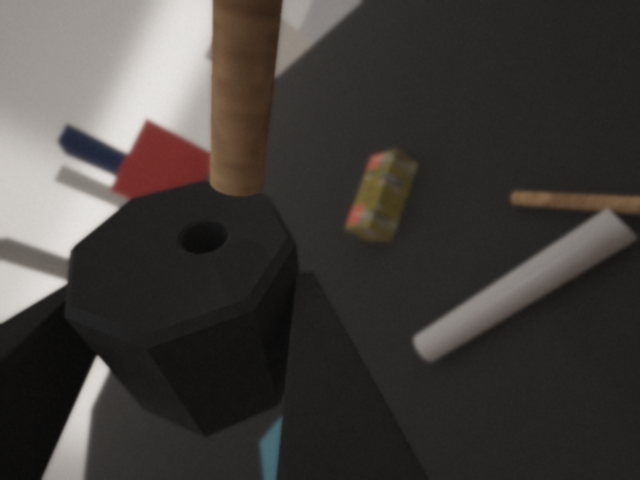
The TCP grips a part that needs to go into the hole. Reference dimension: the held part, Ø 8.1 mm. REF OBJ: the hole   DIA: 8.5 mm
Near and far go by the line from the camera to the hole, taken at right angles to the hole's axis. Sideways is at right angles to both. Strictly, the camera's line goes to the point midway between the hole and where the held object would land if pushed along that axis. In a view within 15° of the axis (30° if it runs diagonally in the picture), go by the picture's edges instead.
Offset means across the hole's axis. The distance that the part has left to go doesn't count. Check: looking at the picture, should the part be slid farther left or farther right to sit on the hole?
Farther left
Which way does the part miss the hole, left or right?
right
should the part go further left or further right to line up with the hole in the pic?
further left
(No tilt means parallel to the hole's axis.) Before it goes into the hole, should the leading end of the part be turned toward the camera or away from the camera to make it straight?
away
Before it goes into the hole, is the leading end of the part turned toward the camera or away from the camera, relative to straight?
toward
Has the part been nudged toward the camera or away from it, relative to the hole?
Toward it
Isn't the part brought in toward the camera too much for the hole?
Yes
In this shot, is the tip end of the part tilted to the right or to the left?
It's tilted to the left.
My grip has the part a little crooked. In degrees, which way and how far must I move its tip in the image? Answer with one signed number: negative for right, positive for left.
-14°
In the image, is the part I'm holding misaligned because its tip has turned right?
No
